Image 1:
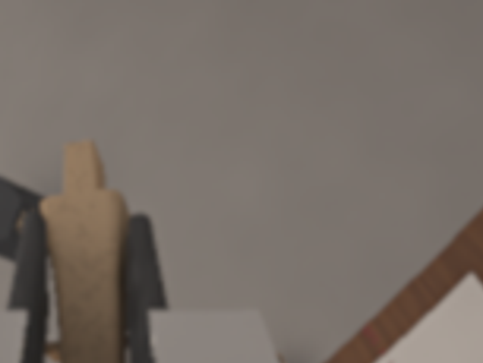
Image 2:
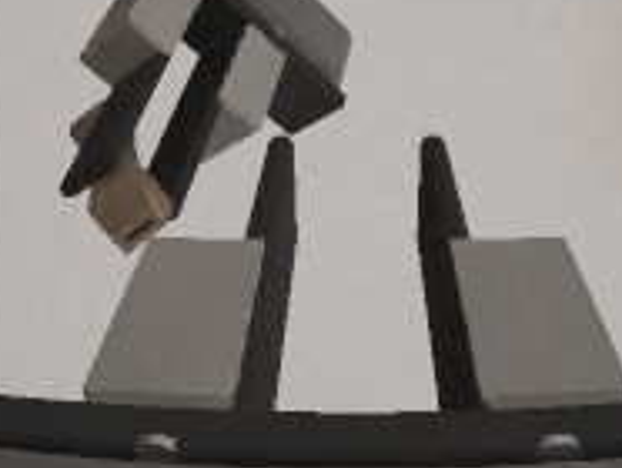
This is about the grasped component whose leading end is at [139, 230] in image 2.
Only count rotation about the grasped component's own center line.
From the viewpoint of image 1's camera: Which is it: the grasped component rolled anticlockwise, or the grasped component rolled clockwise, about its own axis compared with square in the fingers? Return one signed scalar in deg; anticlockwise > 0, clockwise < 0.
12.3

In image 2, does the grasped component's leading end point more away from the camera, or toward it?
Toward
